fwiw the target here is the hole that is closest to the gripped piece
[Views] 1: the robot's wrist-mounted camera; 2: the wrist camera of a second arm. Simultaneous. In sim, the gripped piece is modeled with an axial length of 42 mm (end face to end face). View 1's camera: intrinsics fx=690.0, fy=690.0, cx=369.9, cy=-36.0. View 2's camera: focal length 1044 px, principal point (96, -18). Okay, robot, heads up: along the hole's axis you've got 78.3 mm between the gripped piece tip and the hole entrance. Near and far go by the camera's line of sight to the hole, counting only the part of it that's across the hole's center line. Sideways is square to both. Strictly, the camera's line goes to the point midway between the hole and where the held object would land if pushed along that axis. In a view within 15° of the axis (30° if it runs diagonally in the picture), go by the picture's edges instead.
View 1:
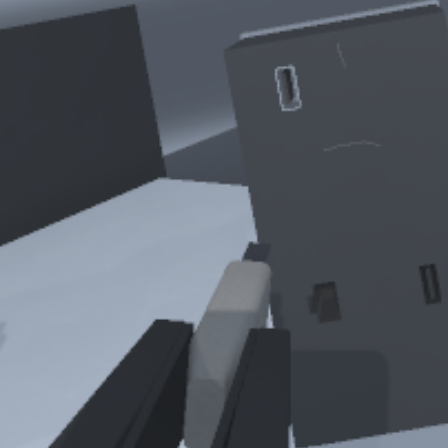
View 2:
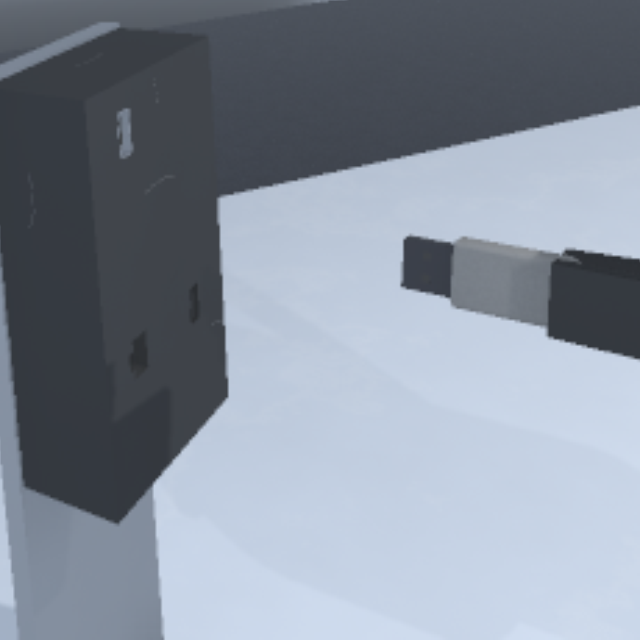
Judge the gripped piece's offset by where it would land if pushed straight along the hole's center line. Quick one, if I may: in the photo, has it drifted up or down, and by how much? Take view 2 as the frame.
Down, 20 mm

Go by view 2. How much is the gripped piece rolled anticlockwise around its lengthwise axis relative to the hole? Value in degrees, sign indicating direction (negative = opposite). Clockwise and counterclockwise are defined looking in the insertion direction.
-14.9

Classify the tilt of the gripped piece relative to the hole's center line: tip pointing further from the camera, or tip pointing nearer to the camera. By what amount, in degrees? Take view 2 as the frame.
0.0 degrees

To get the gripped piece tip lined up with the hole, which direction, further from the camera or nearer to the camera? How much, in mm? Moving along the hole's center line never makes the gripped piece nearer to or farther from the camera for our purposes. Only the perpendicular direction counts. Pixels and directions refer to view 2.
Nearer, 10 mm
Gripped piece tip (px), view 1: (258, 272)
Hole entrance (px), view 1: (288, 88)
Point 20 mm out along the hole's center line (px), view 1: (278, 102)
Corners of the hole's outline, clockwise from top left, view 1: (276, 69), (292, 66), (300, 107), (283, 110)
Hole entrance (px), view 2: (124, 133)
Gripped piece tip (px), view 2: (405, 261)
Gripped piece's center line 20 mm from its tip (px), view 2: (491, 278)
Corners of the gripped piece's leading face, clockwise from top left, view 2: (404, 237), (409, 234), (406, 284), (400, 287)
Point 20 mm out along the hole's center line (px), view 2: (187, 143)
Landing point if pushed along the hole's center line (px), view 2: (130, 206)
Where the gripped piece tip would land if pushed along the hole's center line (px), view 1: (301, 157)
